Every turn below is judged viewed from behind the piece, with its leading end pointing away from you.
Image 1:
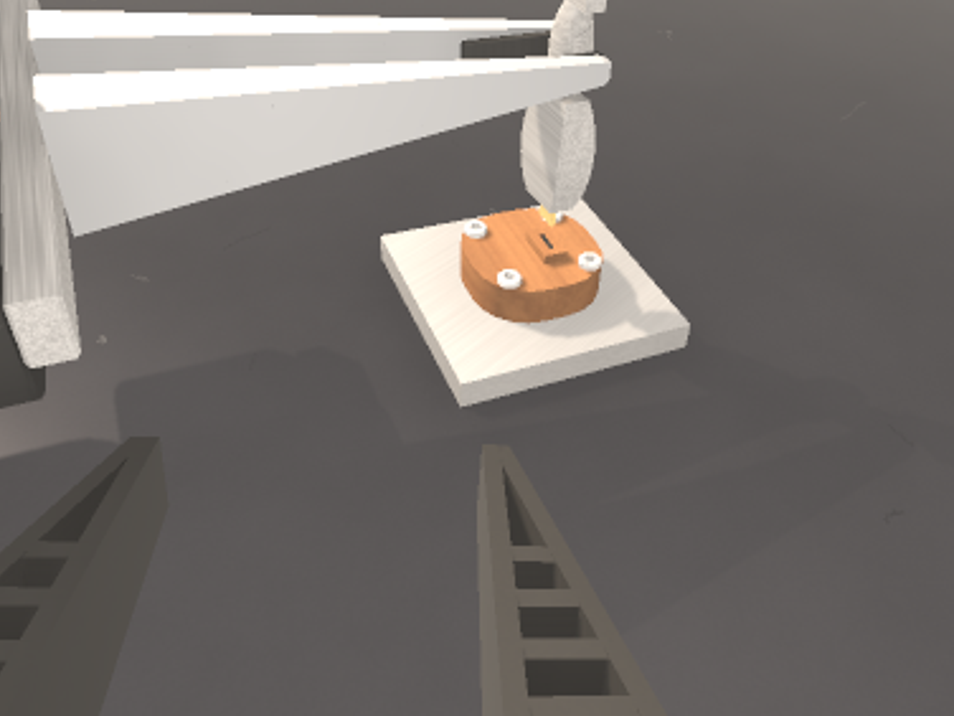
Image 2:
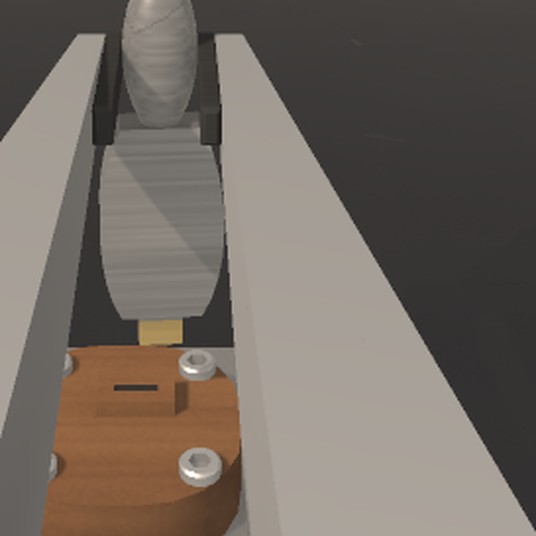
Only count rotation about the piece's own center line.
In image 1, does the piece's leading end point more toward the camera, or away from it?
away
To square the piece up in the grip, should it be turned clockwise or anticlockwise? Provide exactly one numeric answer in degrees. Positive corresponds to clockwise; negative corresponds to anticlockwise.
5
